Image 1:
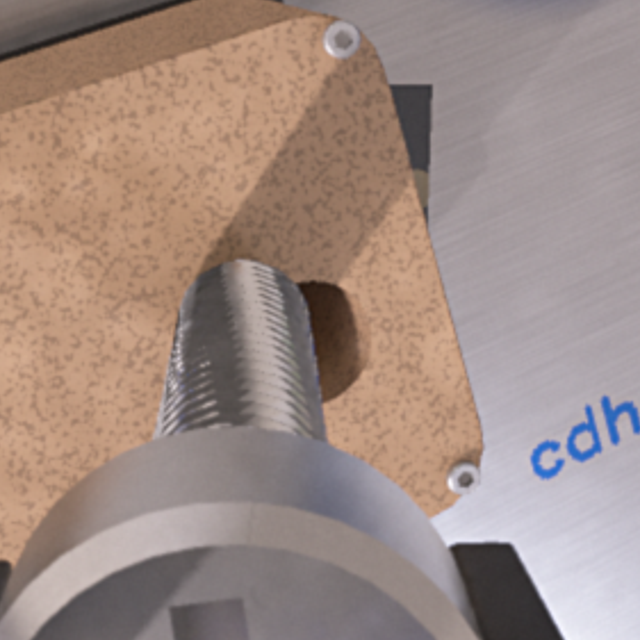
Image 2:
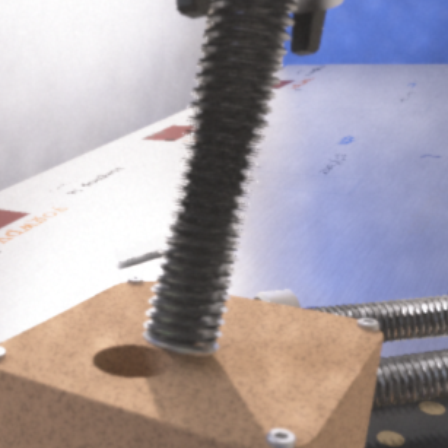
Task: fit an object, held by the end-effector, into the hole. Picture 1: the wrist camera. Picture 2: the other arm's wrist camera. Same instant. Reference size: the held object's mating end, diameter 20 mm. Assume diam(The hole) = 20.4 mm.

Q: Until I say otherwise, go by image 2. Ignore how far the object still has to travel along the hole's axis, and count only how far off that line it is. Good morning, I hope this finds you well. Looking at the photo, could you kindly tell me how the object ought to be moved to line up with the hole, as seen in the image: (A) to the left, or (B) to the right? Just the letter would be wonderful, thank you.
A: A

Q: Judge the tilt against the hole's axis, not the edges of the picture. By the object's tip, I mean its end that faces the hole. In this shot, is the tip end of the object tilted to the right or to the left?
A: It's tilted to the left.

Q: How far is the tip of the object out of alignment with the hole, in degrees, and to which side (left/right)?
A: 9 degrees, left

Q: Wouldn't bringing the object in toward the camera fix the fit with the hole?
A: Yes

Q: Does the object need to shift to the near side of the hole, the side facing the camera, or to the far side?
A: near

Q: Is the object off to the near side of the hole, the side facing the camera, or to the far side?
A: far

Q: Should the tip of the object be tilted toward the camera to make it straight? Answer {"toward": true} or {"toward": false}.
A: {"toward": false}
